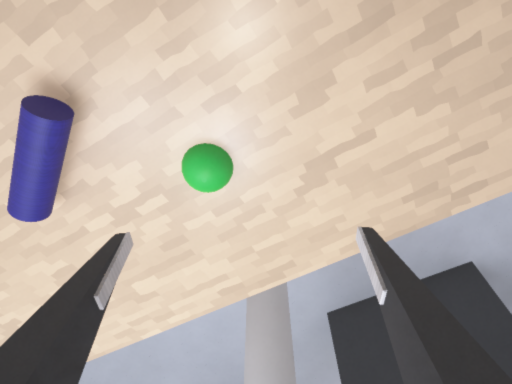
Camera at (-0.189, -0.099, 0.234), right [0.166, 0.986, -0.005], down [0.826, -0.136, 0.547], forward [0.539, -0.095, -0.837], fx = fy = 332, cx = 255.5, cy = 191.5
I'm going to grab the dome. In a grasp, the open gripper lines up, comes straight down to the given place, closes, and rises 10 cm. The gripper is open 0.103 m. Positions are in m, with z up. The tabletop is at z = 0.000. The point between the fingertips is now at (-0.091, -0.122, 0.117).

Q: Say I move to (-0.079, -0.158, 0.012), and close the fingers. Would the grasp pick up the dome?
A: No
